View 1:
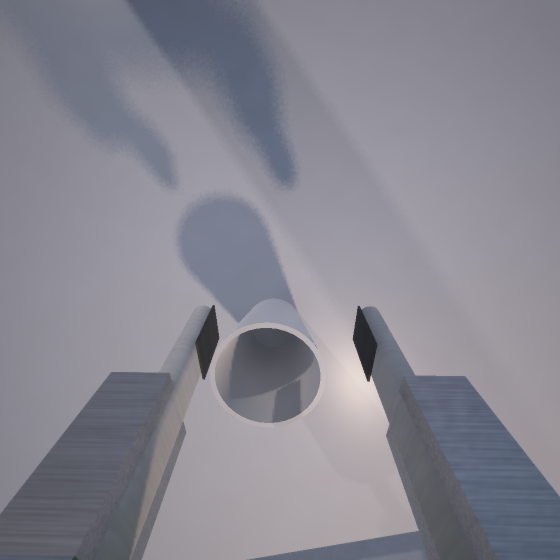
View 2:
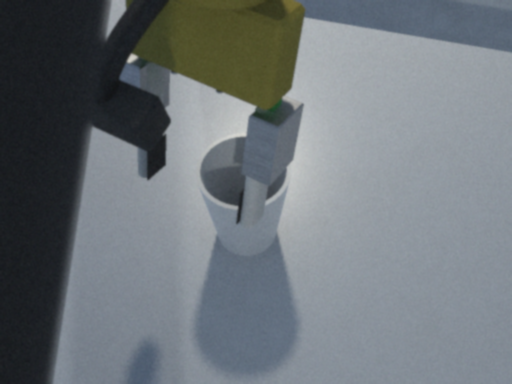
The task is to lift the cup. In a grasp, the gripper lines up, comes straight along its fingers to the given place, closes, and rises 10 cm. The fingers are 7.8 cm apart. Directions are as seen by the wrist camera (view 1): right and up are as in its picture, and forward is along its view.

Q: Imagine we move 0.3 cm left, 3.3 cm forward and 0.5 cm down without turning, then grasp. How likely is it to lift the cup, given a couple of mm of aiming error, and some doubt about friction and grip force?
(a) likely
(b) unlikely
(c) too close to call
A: b

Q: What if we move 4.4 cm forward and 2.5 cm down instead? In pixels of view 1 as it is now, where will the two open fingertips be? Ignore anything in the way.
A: [231, 345] and [337, 346]

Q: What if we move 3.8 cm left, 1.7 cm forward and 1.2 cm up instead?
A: [164, 298] and [286, 299]

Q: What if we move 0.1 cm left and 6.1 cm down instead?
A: [215, 428] and [353, 430]

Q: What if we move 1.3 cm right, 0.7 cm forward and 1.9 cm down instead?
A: [242, 351] and [373, 352]
